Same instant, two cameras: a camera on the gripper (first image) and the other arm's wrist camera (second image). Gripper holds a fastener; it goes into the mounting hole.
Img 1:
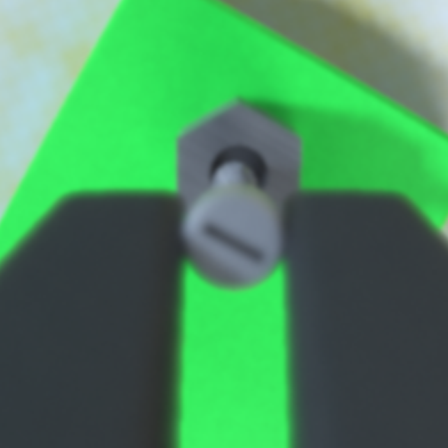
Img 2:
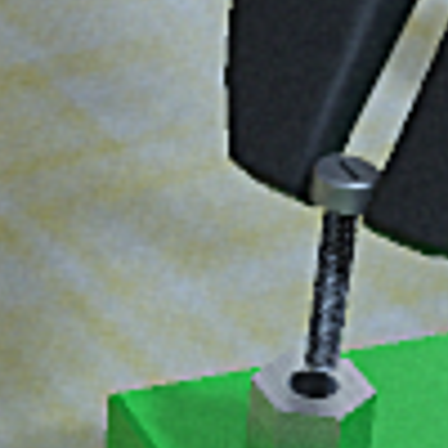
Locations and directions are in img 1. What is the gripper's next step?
Tilt the fastener's back end 3 deg toward the top of the picture, pivoting on its tip. Then guide it straight in.

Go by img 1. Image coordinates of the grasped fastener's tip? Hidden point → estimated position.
[234, 182]

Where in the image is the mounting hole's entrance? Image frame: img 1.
[238, 174]

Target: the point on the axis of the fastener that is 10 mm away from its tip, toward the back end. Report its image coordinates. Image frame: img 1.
[234, 211]

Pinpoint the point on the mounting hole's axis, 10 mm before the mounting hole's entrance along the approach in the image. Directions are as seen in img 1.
[239, 192]

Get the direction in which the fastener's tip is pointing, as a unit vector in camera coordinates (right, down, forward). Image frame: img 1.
[-0.01, -0.25, 0.97]

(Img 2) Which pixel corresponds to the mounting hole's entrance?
[313, 384]

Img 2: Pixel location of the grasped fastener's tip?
[321, 364]

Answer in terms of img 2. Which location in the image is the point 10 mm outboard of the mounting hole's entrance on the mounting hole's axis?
[323, 283]

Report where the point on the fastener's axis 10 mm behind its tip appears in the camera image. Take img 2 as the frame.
[335, 259]

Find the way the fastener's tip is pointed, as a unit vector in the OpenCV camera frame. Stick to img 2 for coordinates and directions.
[-0.07, 0.91, 0.40]

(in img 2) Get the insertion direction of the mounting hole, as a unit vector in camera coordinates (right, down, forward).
[-0.03, 0.90, 0.44]

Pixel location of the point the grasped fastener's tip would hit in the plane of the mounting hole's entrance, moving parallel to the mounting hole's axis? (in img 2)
[319, 383]

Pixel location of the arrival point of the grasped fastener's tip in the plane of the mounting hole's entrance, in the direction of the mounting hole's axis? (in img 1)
[234, 179]
